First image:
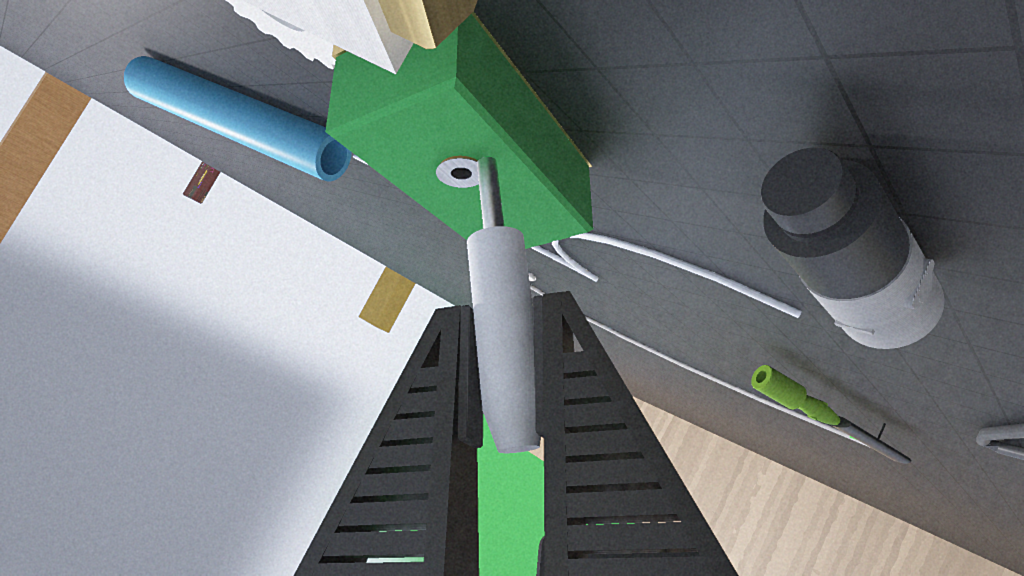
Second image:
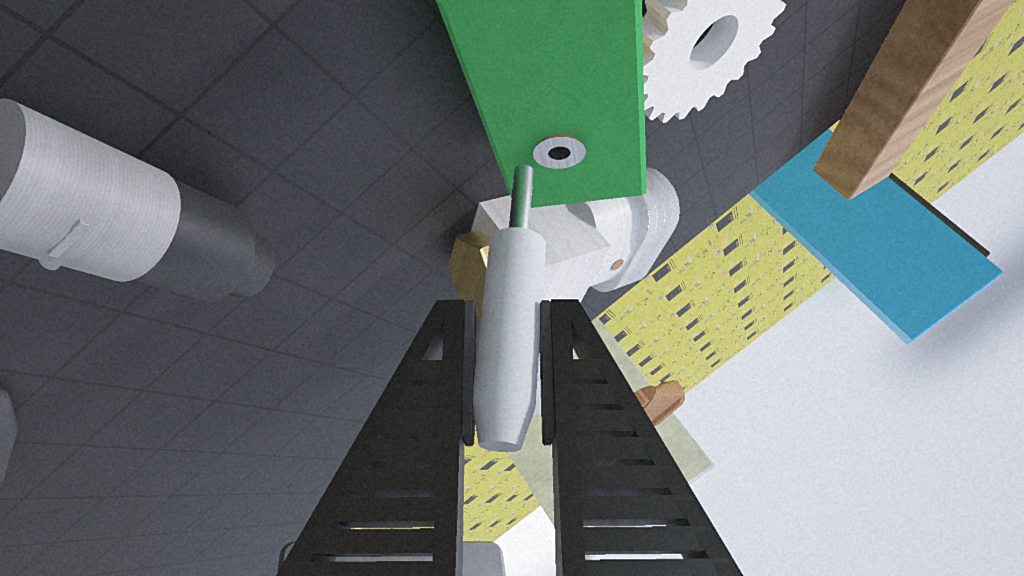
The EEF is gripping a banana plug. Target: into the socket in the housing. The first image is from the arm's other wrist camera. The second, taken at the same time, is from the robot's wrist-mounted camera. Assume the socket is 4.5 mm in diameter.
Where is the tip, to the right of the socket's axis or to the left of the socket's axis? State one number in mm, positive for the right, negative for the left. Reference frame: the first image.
5

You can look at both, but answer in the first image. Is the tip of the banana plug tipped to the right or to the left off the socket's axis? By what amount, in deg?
6 degrees left

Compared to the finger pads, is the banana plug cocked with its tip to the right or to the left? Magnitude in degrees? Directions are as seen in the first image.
5 degrees left

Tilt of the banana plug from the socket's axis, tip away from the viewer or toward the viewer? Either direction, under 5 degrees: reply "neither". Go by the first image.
neither

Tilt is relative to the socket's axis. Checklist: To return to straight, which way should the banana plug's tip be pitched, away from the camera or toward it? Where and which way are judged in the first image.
The tip should be pitched 2° away from the camera.

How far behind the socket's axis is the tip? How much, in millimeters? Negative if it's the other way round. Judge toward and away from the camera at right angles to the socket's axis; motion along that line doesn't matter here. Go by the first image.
-6

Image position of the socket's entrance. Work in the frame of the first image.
(461, 173)

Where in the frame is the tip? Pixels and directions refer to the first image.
(486, 160)

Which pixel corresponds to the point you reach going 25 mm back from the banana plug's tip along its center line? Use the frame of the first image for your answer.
(499, 273)

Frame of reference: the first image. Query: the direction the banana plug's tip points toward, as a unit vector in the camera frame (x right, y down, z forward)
[-0.11, -0.92, 0.38]

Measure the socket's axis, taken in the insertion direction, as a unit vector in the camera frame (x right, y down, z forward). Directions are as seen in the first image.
[-0.01, -0.91, 0.41]

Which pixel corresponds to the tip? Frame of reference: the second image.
(524, 168)

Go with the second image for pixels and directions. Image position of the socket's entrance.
(559, 153)

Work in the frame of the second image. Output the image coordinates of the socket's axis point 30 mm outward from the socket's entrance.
(565, 290)

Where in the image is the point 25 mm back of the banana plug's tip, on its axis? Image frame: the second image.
(514, 274)

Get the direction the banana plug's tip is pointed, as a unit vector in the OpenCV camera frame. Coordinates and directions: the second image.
[0.08, -0.88, 0.47]

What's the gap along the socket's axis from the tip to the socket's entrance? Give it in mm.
1 mm

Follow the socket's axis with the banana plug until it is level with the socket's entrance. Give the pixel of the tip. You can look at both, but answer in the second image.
(523, 164)

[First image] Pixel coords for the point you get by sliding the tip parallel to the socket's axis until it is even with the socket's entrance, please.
(486, 156)

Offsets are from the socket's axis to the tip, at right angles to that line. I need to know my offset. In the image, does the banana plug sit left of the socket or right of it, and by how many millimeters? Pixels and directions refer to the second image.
Left of it, 7 mm

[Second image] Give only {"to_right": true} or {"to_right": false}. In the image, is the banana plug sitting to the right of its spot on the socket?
{"to_right": false}
